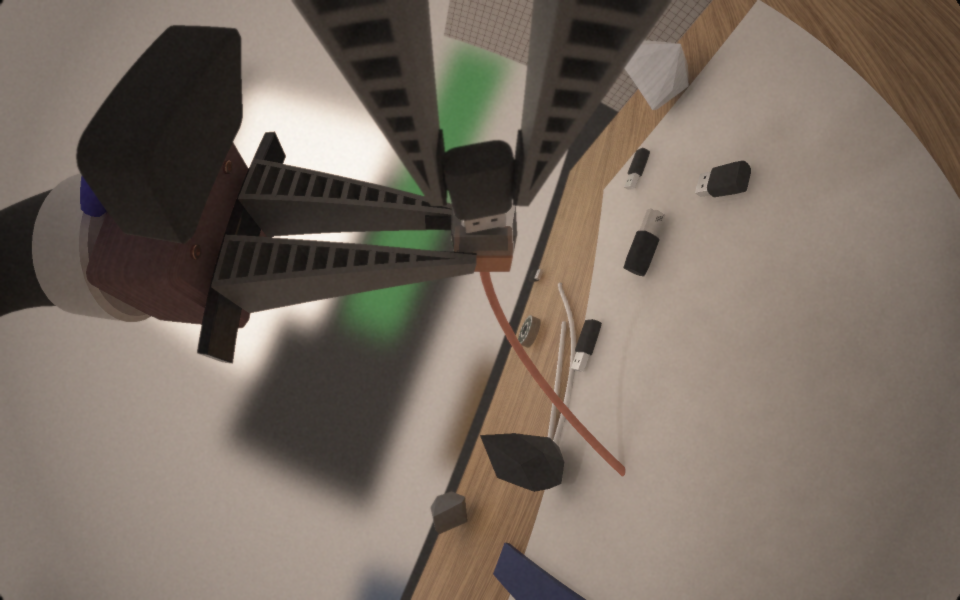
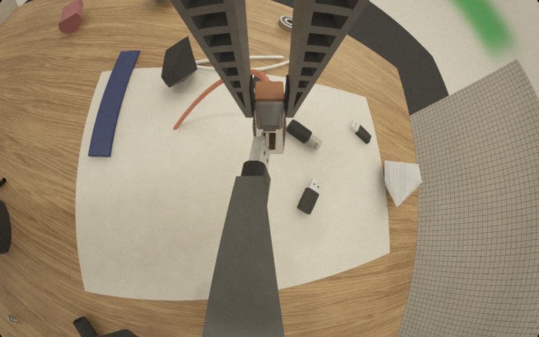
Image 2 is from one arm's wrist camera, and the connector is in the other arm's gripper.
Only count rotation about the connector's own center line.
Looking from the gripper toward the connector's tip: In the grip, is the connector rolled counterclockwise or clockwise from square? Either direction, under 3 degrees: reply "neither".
Counterclockwise
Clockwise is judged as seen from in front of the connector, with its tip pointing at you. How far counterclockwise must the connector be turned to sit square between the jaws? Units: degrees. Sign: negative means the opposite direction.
11
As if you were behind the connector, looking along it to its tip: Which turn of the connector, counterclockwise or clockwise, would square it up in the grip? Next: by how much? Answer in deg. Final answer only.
11 degrees clockwise
